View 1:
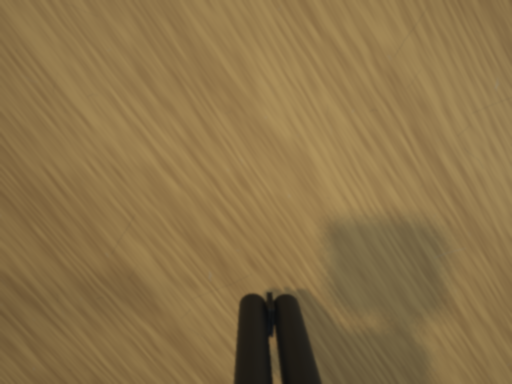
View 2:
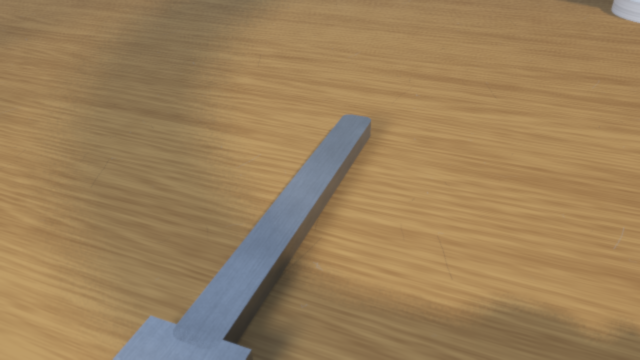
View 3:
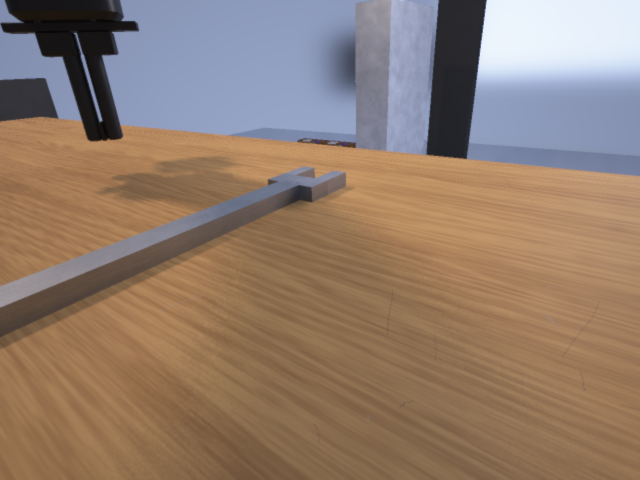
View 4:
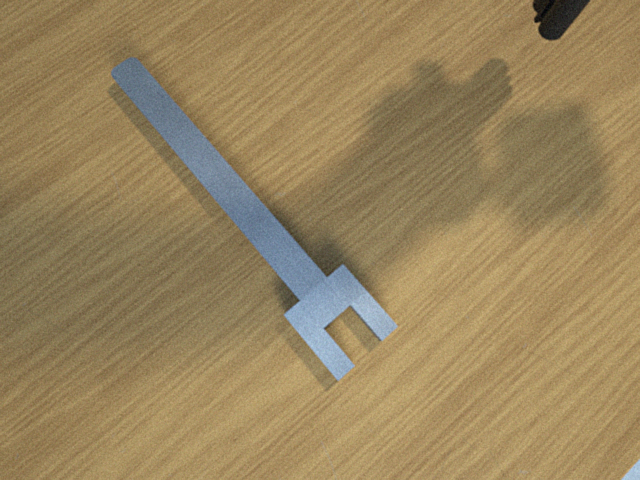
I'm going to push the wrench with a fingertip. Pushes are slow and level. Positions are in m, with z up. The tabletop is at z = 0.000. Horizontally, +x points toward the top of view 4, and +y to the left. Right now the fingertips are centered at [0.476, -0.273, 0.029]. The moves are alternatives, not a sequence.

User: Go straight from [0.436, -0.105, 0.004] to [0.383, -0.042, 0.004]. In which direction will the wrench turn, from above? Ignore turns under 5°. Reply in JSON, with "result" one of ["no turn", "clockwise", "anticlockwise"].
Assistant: {"result": "anticlockwise"}

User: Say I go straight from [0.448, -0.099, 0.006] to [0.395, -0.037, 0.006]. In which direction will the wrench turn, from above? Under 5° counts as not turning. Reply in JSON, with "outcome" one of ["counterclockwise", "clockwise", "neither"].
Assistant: {"outcome": "counterclockwise"}

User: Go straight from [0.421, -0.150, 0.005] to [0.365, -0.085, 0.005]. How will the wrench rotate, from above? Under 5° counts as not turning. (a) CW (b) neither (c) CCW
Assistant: c

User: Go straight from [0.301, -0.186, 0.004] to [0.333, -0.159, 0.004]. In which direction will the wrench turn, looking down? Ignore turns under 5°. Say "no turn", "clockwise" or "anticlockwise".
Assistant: no turn

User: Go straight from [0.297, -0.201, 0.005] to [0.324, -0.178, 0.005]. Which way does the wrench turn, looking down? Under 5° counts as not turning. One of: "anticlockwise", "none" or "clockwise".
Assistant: none

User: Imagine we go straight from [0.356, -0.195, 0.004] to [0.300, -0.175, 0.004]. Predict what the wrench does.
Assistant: It slides, and turns clockwise by about 15° (seen from above).

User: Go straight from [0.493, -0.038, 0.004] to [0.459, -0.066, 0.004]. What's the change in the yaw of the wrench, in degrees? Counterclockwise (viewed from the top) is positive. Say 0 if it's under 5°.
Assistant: 0

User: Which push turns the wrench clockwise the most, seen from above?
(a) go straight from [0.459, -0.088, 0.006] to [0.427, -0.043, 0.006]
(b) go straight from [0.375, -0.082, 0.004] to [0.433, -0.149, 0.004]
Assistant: (b)

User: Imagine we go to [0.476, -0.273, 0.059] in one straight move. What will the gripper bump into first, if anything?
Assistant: Nothing
